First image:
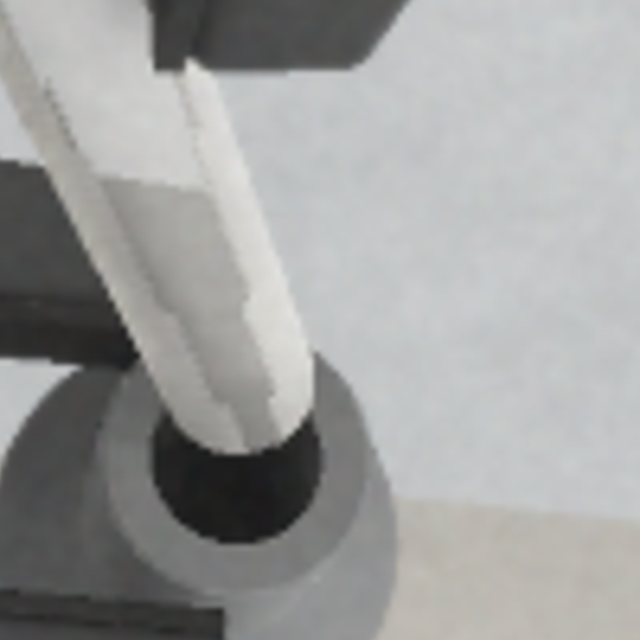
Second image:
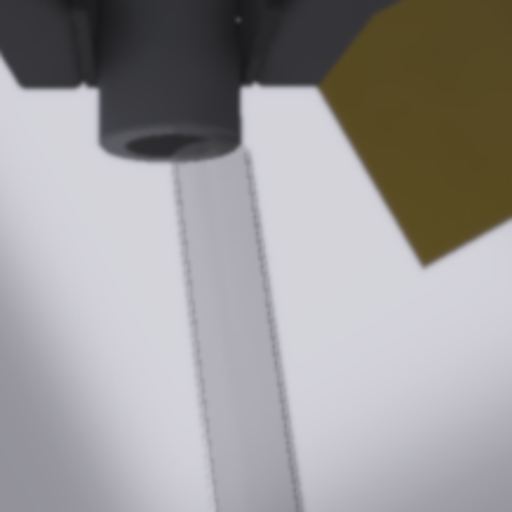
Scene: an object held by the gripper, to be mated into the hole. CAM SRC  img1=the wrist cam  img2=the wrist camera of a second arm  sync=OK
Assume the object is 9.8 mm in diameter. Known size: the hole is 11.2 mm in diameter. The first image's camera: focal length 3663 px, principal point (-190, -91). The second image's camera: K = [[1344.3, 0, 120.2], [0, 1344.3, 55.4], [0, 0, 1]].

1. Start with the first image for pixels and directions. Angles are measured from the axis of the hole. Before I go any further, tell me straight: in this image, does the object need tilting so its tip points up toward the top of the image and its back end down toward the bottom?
Yes
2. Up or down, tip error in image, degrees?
Down 6°
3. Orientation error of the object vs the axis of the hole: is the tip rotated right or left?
Right
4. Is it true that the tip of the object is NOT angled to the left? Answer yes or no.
yes
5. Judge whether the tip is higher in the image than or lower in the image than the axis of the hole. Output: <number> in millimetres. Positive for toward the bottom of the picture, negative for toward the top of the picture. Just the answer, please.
-4.9
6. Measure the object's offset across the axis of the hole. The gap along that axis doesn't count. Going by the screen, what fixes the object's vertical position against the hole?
Bring it lower
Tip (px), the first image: (238, 379)
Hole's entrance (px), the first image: (235, 458)
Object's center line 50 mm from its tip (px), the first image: (134, 135)
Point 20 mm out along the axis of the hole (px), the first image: (261, 410)
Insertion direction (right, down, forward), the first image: [0.04, 0.28, 0.96]
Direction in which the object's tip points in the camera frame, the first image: [0.22, 0.37, 0.90]
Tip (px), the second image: (210, 157)
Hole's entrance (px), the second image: (170, 146)
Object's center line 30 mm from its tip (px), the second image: (243, 402)
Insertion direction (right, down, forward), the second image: [-0.01, -0.95, 0.32]
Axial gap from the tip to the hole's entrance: 1.5 mm
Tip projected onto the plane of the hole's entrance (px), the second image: (210, 145)
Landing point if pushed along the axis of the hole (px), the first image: (237, 383)
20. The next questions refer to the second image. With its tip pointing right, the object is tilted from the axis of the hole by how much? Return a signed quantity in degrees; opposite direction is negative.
-5
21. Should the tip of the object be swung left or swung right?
It should be swung right.
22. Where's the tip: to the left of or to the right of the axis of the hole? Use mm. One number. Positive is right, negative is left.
4.9
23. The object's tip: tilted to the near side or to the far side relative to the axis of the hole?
Far side
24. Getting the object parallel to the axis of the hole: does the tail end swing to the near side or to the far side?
Far side
